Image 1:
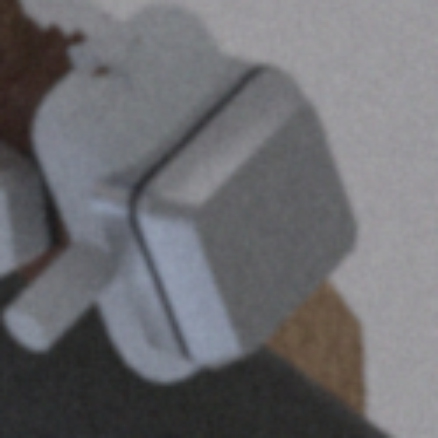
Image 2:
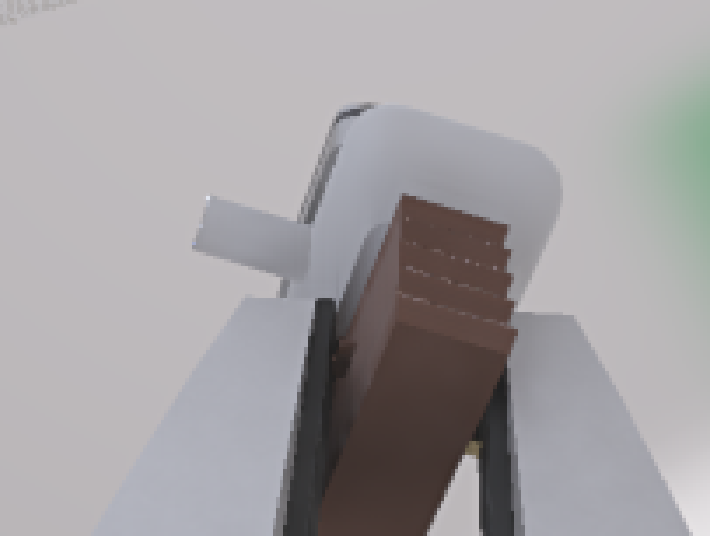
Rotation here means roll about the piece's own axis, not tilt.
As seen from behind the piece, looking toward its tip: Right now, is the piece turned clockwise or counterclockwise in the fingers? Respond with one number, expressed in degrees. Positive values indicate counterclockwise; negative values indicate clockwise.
-17

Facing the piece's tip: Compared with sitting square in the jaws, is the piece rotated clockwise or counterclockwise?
counterclockwise

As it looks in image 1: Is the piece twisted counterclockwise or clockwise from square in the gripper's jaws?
counterclockwise

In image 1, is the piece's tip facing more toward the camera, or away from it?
toward
